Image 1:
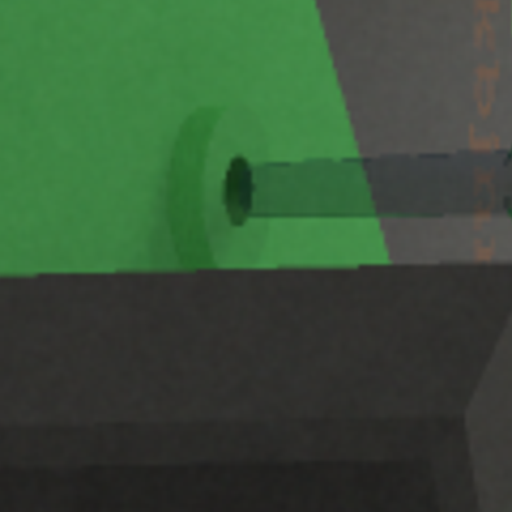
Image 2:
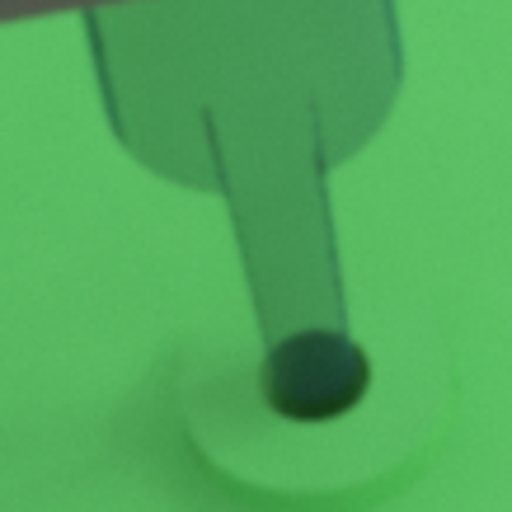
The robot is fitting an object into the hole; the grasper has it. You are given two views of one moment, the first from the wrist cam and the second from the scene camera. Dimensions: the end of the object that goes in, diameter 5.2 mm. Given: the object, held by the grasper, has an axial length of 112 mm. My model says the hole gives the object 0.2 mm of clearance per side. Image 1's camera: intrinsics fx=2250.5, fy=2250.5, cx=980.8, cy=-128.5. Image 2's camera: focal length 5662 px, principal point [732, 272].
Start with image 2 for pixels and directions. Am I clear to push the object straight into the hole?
Yes. It's lined up and straight, so slide it straight in.

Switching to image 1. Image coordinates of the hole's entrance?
[238, 190]

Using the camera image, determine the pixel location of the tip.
[249, 190]

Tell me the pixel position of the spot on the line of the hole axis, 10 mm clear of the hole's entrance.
[362, 187]

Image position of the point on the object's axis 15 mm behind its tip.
[435, 185]

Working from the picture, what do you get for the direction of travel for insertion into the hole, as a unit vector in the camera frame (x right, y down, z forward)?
[-1.00, 0.04, 0.07]

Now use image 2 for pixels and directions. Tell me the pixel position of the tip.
[312, 366]

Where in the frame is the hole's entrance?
[314, 376]

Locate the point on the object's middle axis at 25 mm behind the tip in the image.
[250, 62]

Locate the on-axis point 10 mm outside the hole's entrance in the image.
[290, 260]

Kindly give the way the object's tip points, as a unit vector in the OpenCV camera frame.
[0.06, 0.58, 0.82]

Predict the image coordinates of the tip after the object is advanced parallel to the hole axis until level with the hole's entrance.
[314, 376]

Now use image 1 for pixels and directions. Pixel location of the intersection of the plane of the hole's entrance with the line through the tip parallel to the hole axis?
[238, 190]
